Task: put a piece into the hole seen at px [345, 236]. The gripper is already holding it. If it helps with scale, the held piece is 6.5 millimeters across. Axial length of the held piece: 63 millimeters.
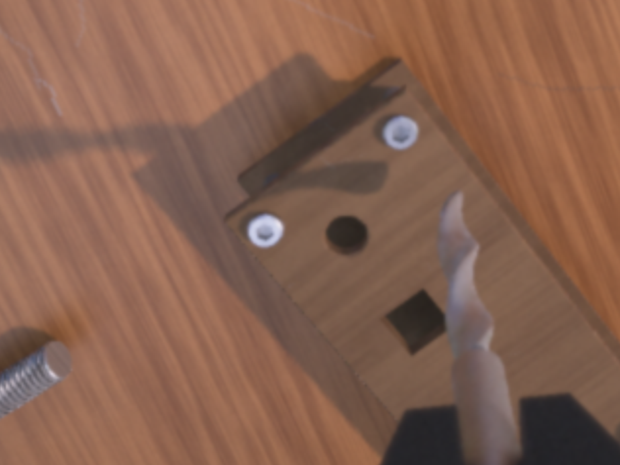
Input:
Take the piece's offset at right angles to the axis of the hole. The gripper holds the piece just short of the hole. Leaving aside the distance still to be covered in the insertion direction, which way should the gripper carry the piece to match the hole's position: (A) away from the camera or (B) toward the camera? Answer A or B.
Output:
A

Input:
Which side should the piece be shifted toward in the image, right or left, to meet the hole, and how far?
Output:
Left, 19 mm

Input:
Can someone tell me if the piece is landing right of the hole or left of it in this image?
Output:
It's landing right of it.

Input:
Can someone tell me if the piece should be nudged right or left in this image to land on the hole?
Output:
It should be nudged left.

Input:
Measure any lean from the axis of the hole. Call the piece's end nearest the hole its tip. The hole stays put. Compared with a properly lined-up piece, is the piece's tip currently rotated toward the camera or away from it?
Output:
The tip is rotated 4° toward the camera.

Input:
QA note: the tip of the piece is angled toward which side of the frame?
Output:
Right

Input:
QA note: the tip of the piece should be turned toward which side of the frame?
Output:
Left

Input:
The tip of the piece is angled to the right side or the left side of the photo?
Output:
It is angled to the right side.
